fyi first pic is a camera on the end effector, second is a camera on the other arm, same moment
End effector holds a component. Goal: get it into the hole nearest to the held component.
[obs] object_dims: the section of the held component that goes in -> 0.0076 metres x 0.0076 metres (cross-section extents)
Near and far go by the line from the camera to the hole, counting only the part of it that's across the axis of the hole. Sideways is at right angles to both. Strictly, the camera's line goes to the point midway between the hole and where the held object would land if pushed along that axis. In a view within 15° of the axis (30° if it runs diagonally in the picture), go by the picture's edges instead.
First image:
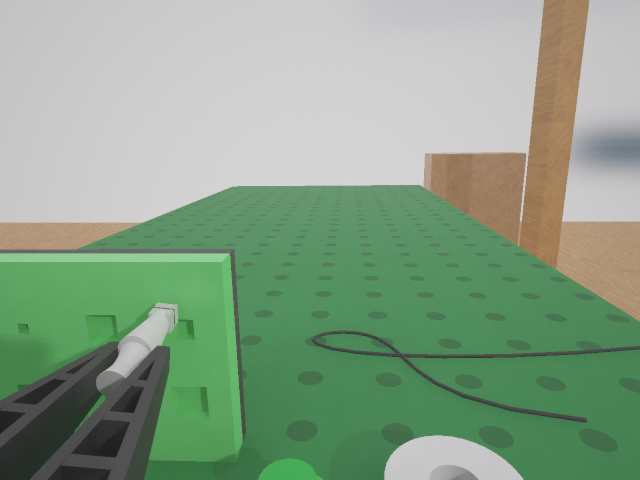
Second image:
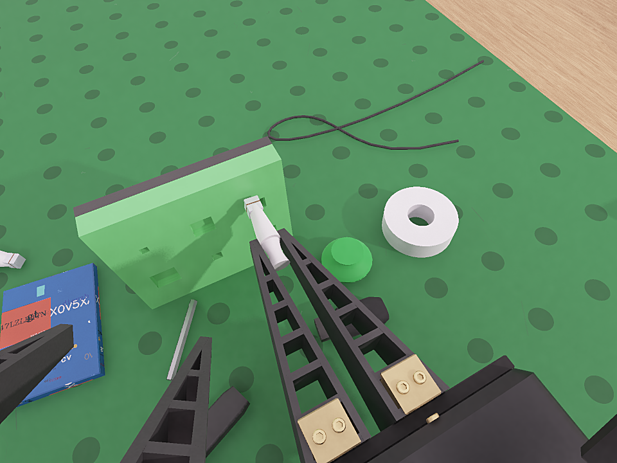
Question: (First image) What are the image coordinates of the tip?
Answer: [168, 311]

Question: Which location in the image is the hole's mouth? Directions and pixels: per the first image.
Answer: [182, 329]

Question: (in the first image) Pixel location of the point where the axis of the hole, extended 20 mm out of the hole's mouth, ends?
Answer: [161, 355]

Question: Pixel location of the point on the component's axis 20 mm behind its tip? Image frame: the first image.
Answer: [144, 343]

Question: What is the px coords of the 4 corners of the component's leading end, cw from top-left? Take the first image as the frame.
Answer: [157, 302], [177, 304], [178, 321], [158, 319]

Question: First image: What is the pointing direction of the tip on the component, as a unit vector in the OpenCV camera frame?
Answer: [0.05, -0.37, 0.93]

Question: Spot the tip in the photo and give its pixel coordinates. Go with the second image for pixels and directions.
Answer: [250, 201]

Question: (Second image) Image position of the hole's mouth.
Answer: [258, 204]

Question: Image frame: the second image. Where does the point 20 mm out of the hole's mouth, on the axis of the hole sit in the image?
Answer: [272, 231]

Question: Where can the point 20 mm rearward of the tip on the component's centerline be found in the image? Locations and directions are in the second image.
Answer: [264, 231]

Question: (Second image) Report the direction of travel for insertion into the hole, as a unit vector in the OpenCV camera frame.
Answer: [-0.43, -0.75, 0.51]

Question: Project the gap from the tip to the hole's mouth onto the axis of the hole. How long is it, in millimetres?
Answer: 2 mm

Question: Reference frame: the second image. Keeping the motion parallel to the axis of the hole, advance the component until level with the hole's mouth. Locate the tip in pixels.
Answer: [249, 197]

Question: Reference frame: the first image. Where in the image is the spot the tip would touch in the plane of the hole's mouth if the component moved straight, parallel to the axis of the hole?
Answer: [170, 309]

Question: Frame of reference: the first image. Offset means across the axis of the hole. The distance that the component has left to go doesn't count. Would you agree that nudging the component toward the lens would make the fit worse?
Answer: Yes

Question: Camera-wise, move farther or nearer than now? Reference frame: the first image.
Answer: Farther

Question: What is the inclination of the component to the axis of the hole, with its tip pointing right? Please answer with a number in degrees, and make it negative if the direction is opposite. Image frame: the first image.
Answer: -5

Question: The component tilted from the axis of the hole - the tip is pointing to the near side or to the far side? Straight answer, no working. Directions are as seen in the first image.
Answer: Near side

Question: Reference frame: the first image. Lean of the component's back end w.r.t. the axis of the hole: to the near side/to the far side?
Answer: Far side
